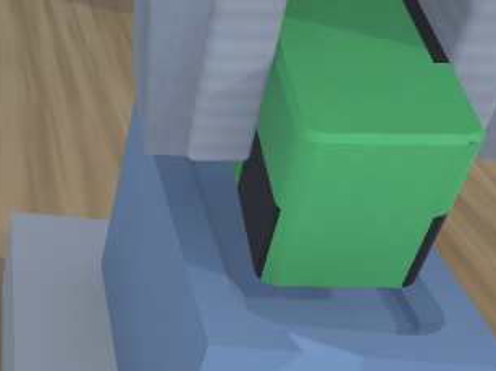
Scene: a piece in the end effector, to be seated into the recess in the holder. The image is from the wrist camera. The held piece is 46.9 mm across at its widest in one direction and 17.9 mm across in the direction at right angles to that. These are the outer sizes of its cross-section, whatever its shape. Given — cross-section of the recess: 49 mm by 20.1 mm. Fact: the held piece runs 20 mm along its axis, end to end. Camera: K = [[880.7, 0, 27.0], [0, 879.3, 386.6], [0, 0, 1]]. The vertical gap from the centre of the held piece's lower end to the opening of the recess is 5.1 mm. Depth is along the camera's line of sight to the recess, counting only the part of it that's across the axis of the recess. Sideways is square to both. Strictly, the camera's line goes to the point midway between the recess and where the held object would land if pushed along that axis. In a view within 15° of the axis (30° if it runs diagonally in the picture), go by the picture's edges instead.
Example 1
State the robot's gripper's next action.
Tilt the piece's upper end 2 deg right and 12 deg away from the camera, pivoting on its leading end. Shift the piece 0.8 mm right and 2.5 mm towards the camera. Then guide it straight in.
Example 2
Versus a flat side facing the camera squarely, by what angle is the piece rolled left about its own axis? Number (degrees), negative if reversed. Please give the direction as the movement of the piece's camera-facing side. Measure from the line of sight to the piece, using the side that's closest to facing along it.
-20
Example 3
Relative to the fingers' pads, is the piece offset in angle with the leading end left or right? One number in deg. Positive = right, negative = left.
0
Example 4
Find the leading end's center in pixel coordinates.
(299, 159)
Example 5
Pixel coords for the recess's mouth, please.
(290, 204)
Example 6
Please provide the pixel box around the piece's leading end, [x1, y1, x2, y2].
[212, 59, 411, 287]
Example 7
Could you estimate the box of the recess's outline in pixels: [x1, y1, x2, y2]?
[183, 115, 435, 326]
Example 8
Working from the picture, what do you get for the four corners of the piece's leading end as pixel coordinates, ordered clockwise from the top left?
(212, 59), (329, 60), (411, 287), (261, 286)
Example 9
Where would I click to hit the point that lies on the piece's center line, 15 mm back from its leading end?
(332, 50)
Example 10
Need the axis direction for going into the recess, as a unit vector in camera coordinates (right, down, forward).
[-0.12, 0.75, 0.65]
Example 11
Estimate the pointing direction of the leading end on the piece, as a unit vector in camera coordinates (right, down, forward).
[0.00, 0.62, 0.78]
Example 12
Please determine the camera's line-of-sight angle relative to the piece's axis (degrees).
55
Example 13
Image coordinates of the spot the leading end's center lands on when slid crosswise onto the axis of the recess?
(303, 168)
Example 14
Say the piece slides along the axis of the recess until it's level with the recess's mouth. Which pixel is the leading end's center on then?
(287, 195)
